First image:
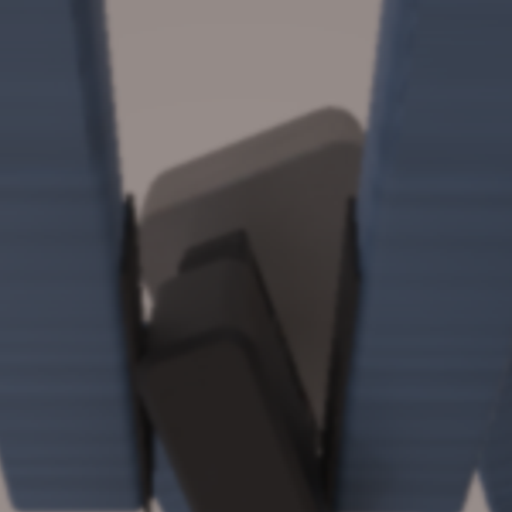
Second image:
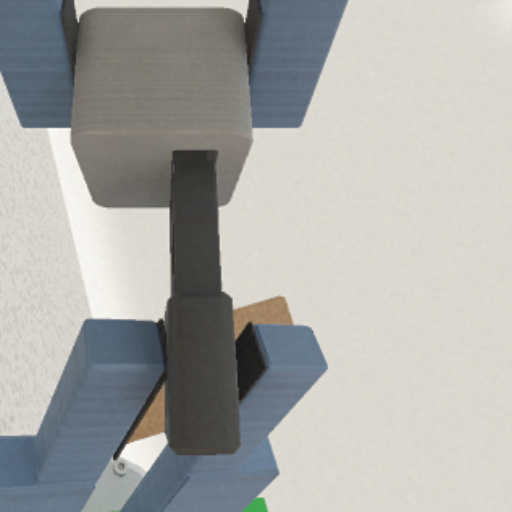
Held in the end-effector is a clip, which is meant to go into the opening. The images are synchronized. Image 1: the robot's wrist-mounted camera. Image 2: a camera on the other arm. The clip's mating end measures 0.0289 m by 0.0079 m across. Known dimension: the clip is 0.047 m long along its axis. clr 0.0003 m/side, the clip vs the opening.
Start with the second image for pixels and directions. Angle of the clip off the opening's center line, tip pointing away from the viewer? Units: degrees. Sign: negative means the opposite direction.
0
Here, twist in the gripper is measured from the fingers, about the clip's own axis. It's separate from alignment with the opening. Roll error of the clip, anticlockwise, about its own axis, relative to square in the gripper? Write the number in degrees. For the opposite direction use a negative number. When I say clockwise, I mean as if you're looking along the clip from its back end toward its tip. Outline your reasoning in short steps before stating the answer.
Across its tip, its midline runs from (171, 184) to (209, 183)
Square in the fingers, that would run from (172, 181) to (207, 186)
So it's rolled about 21° anticlockwise
=> 21
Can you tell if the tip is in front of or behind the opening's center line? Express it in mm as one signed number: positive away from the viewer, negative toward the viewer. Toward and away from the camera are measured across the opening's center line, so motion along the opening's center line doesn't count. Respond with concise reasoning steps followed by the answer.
The second image: tip at (190, 184), opening at (191, 177)
The first image: tip at (250, 336), opening at (258, 359)
Let g be the gap along the axis, d the offset away from the second image's camera, and s the offset to the right in the second image
s ≈ -0.3 mm
In the second image it looks 1.3 mm out along the axis: 0.94 g + 0.34 d = 1.3
In the first image it looks -2.9 mm out along the axis: 0.33 g - 0.87 d + 0.35 s = -2.9
Solving: g = 0.2 mm, d = 3.3 mm
=> 3.3
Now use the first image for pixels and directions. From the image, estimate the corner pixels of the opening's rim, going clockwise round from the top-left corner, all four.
(183, 263), (247, 238), (327, 447), (267, 468)
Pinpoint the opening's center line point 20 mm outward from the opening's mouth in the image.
(260, 419)
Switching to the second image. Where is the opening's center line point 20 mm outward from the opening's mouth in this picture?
(194, 278)
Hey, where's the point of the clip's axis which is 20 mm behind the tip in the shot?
(193, 282)
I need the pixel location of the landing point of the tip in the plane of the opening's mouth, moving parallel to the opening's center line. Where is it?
(190, 182)
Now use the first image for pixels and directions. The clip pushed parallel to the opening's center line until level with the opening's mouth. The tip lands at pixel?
(250, 335)
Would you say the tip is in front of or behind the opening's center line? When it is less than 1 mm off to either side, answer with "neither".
in front
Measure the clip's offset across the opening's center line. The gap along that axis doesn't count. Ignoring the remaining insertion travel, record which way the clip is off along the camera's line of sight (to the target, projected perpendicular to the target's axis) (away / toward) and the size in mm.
Toward, 3.1 mm
